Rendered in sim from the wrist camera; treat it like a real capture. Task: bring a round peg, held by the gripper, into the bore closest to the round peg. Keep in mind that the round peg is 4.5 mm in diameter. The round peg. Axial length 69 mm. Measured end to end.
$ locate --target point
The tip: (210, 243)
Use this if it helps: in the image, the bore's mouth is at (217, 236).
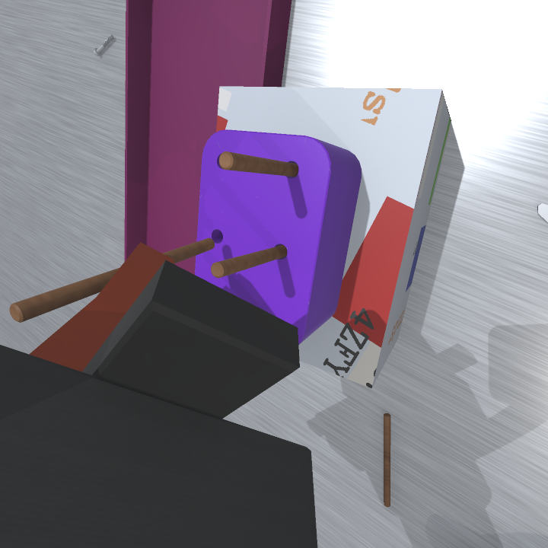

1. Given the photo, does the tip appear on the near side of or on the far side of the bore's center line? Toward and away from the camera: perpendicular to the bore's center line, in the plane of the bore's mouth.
near side

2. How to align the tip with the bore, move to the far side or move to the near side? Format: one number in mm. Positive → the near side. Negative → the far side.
-3.2

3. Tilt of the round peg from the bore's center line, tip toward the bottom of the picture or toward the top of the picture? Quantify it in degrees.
up, 6 degrees

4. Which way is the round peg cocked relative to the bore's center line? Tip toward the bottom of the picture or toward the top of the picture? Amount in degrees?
up, 6 degrees

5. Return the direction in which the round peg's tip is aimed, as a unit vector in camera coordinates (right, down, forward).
[0.46, -0.30, 0.83]

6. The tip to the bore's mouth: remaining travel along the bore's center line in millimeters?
8.7 mm

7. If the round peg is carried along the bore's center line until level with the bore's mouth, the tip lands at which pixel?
(224, 240)

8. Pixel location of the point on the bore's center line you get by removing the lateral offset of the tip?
(203, 238)
